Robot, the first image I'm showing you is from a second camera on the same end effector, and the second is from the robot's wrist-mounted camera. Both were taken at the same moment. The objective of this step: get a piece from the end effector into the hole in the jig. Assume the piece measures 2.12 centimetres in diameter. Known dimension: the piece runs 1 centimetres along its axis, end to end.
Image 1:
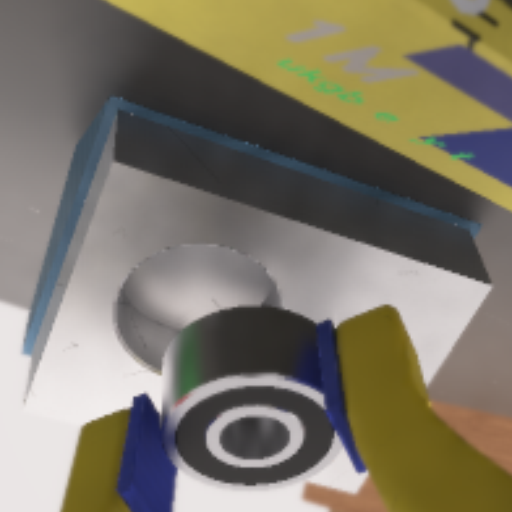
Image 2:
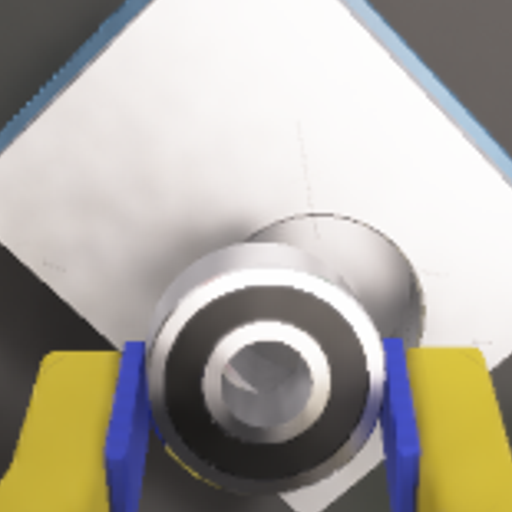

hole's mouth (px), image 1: [199, 316]
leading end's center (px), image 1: [251, 368]
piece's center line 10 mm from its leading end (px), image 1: [254, 435]
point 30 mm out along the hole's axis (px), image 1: [205, 486]
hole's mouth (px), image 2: [317, 316]
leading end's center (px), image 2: [258, 351]
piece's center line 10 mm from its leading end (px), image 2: [266, 382]
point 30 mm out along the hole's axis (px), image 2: [330, 446]
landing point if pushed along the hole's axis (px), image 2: [259, 305]
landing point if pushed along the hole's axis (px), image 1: [245, 306]
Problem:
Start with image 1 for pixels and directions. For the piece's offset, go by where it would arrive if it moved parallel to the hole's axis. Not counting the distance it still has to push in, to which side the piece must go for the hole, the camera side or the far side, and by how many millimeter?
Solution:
To the far side, 1 mm.
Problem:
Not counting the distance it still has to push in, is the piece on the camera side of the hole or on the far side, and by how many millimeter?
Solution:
On the camera side, 1 mm.
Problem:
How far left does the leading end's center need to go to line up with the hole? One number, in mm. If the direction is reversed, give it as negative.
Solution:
6
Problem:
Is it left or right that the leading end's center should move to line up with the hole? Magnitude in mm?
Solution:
left, 6 mm
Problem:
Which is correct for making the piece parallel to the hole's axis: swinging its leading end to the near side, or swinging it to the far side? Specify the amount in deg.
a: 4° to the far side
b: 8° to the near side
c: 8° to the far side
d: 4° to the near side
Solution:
c
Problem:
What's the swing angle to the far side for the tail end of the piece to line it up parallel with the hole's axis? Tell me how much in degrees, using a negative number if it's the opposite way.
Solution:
-8
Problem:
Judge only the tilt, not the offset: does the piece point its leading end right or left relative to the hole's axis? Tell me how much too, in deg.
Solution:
right, 1°
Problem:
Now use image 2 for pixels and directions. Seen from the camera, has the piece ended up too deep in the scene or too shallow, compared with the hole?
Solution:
Too shallow
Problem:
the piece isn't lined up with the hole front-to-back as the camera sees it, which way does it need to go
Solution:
back, away from the camera
